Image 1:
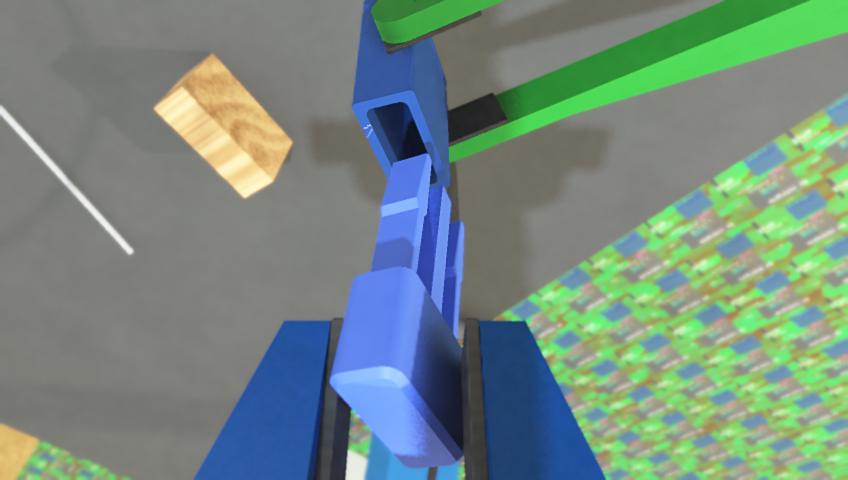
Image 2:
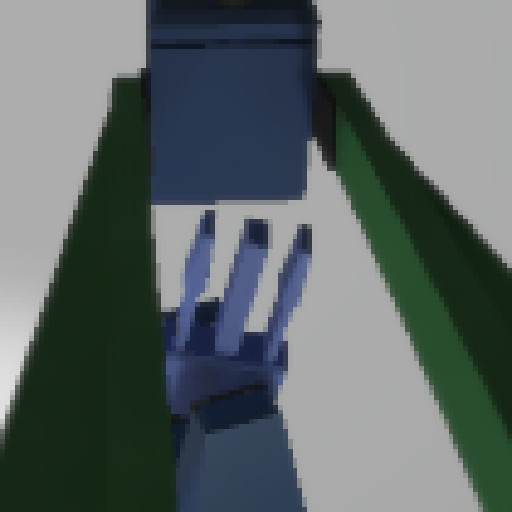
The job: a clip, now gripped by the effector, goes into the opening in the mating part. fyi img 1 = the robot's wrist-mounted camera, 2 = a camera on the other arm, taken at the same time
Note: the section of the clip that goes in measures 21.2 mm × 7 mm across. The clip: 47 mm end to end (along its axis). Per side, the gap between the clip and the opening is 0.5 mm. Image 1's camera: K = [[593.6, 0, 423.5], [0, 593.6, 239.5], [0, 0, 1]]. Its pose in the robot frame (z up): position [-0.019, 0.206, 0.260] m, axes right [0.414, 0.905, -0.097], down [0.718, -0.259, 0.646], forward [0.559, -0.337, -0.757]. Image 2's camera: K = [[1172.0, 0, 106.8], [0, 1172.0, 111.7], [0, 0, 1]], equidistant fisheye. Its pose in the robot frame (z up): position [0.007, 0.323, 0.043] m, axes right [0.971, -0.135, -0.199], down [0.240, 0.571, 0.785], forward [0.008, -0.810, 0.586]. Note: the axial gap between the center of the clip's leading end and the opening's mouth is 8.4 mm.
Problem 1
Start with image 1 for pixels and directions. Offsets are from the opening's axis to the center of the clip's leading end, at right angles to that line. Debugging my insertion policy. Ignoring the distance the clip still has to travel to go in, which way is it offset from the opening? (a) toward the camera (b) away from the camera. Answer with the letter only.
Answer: b
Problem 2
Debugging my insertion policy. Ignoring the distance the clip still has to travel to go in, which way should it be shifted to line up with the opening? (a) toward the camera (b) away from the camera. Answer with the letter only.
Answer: a
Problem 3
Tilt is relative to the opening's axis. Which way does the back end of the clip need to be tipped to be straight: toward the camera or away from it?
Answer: The back end needs to be tipped away from the camera.
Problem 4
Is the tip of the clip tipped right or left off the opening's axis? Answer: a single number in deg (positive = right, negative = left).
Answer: 5
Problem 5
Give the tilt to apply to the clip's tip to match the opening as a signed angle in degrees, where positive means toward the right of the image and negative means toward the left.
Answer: -5°
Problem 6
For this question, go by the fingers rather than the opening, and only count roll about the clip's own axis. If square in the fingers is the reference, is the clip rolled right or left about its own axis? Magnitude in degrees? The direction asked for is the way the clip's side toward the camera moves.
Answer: 23° left
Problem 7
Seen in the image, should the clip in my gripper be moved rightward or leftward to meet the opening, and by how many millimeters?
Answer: Leftward, 4.9 mm
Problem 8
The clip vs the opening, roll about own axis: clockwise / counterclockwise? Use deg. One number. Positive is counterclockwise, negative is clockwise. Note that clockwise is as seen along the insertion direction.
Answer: 6
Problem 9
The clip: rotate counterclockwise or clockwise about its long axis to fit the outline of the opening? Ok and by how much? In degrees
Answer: 6° clockwise
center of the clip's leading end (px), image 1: (429, 196)
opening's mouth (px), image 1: (404, 148)
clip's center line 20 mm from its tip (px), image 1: (419, 275)
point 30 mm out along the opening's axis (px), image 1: (400, 278)
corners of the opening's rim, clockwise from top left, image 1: (364, 110), (406, 100), (439, 182), (403, 190)
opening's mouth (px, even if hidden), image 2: (225, 181)
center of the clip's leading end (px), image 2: (258, 231)
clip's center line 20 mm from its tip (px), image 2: (234, 310)
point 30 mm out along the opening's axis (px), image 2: (219, 308)
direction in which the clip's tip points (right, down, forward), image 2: [0.13, -0.79, -0.60]
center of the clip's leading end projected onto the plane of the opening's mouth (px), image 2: (260, 192)
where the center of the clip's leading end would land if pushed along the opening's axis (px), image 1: (429, 164)
